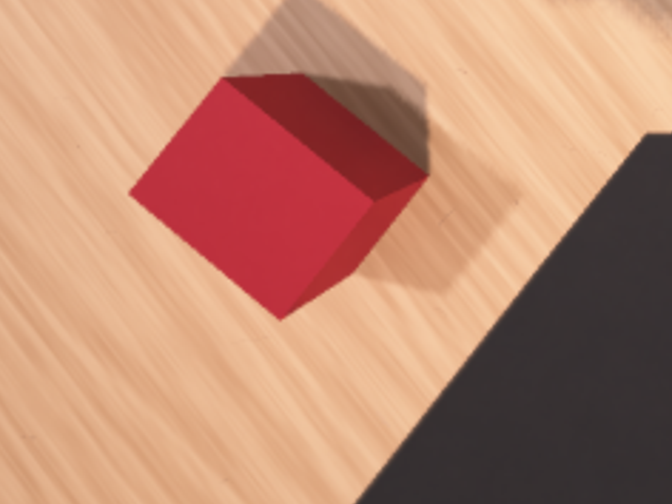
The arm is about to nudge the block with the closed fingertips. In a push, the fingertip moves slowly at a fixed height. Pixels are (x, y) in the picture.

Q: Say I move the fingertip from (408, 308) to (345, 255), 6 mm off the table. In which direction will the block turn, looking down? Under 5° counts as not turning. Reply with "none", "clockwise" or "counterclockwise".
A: clockwise
